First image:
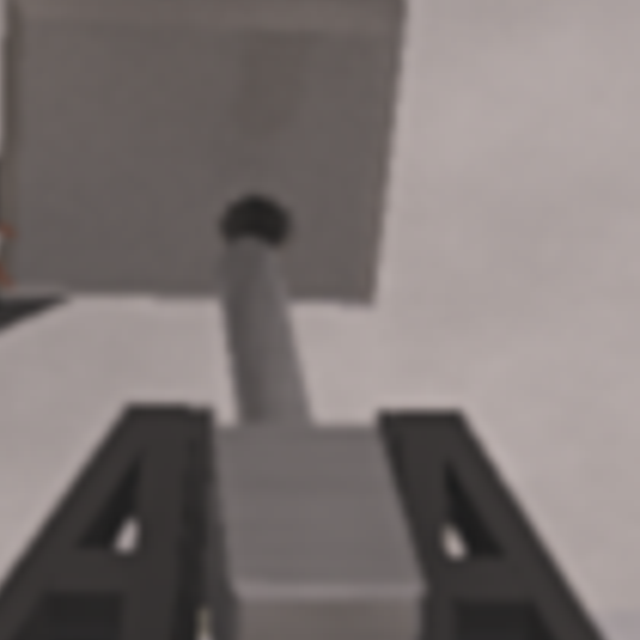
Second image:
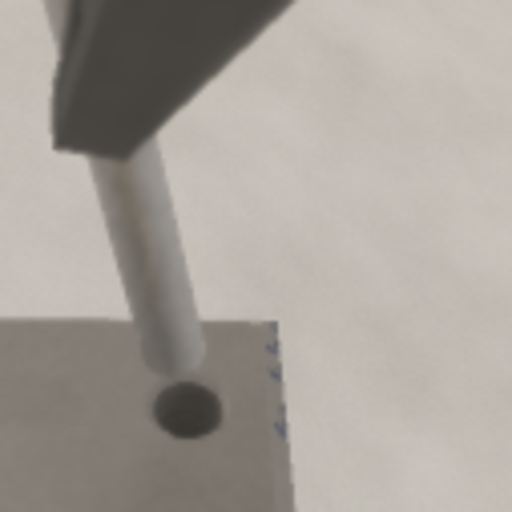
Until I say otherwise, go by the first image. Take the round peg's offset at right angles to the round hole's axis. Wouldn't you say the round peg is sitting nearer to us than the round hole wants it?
Yes
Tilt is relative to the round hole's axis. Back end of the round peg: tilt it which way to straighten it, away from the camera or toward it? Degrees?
Away from the camera, 11.6°
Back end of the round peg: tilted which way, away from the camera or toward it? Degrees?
Toward the camera, 11.6°
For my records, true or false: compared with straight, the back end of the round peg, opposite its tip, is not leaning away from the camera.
True
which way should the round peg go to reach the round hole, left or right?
right
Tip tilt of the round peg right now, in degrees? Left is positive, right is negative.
+2.9°
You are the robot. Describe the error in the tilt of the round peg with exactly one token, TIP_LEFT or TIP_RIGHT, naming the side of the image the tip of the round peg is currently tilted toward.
TIP_LEFT
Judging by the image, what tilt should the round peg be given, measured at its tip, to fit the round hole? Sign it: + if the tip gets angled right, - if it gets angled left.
2.9°
